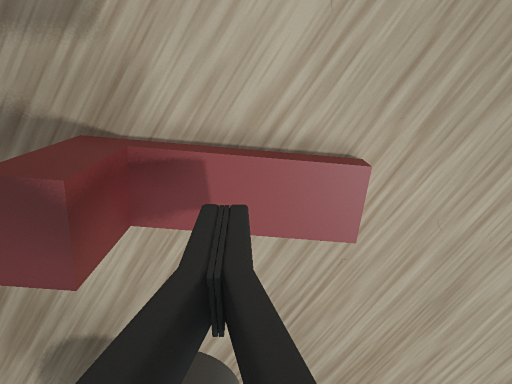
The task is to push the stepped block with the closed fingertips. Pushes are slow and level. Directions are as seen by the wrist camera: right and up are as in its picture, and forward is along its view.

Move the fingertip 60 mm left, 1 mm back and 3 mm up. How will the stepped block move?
It slides along with almost no turn.

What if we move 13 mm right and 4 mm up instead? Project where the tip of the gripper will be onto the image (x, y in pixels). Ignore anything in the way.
(265, 220)

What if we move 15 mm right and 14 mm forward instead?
(267, 227)
